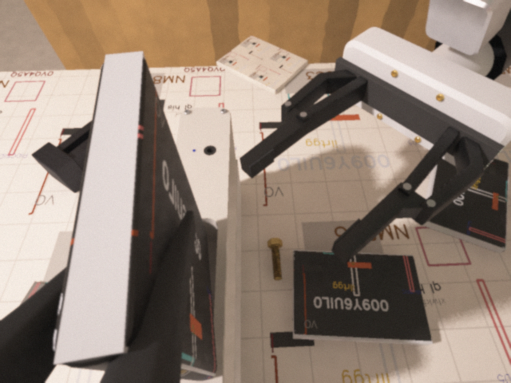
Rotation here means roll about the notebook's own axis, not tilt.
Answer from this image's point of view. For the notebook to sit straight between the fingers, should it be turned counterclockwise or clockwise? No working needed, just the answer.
Clockwise
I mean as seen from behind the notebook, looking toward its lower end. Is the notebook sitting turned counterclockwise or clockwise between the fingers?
Counterclockwise
